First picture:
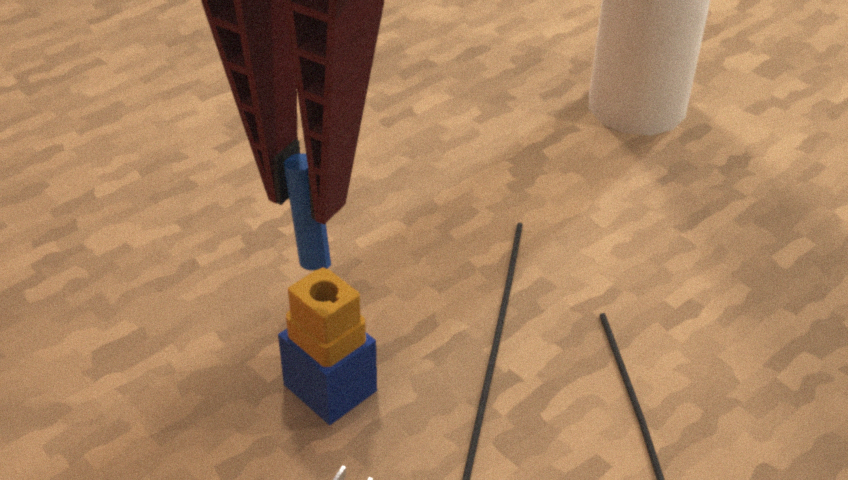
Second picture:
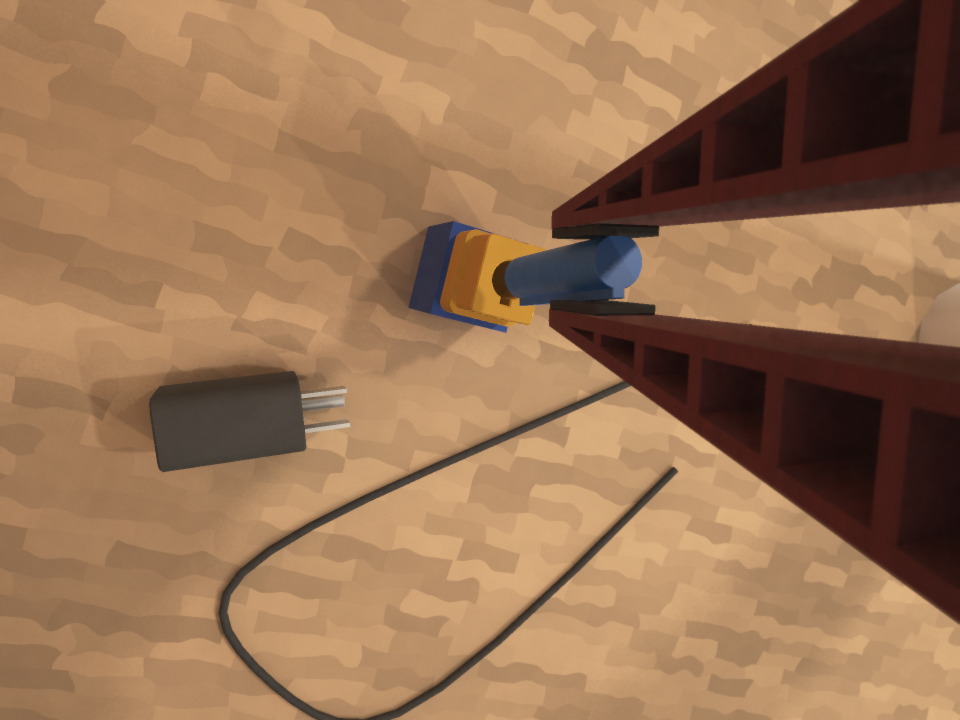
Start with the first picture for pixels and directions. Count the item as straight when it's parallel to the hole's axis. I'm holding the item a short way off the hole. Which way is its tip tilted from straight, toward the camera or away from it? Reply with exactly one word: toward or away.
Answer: toward
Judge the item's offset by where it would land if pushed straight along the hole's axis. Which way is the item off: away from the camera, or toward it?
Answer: toward
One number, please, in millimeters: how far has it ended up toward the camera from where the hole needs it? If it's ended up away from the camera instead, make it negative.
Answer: +2.5 mm
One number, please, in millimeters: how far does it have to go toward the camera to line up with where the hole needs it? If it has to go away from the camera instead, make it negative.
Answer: -2.5 mm
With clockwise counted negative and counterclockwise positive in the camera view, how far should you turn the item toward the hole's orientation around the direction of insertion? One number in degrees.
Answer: -14°
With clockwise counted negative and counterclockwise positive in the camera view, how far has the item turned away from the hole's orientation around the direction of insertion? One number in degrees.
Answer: +14°
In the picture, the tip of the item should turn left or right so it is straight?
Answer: left
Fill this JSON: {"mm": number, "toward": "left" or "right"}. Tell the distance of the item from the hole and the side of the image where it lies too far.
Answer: {"mm": 3.3, "toward": "left"}
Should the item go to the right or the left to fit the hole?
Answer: It should go to the right.
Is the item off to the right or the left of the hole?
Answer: It's off to the left.
